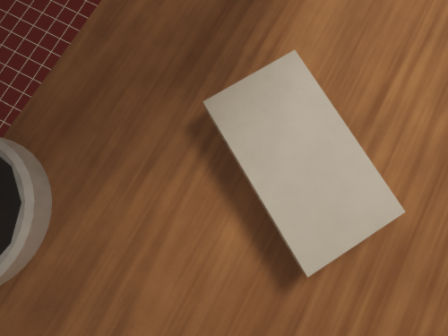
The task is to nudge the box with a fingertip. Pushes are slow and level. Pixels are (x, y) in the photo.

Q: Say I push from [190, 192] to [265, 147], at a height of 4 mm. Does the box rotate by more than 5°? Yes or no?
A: Yes
